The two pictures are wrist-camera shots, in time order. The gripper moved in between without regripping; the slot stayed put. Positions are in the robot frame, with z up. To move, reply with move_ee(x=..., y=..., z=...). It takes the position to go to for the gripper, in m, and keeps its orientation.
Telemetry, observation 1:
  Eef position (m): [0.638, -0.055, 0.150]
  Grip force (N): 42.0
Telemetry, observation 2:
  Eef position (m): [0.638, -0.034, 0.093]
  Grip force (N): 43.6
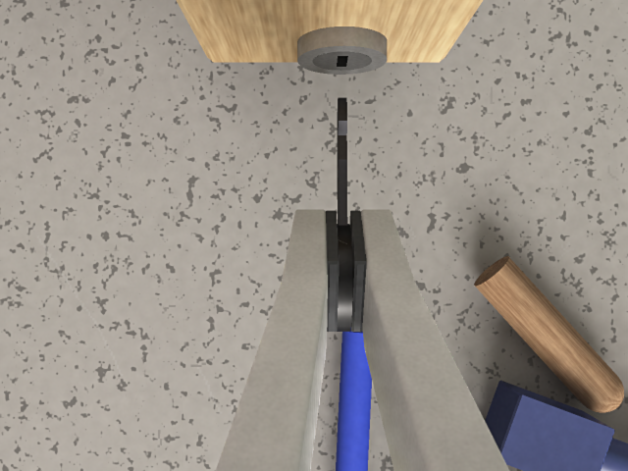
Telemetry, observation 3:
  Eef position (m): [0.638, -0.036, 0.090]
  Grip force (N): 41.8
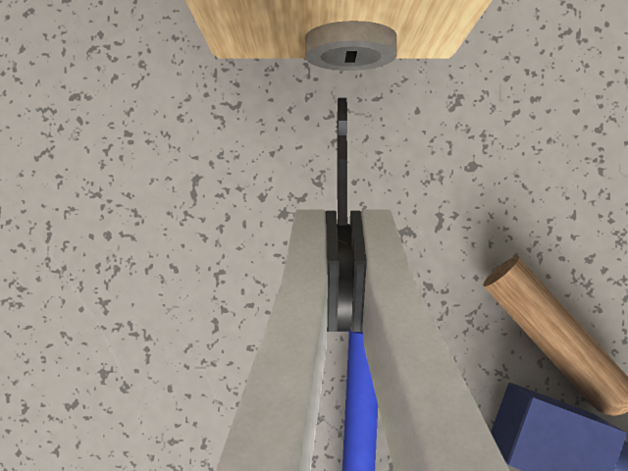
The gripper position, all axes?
[0.638, -0.036, 0.090]
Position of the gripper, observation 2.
[0.638, -0.034, 0.093]
